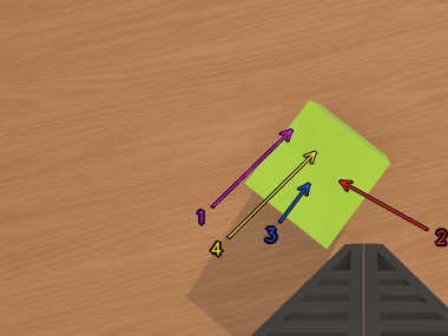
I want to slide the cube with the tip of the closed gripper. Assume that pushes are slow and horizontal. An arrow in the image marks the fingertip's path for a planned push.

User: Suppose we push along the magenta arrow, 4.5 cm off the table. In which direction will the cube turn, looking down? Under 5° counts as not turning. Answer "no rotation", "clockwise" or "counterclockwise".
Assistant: clockwise
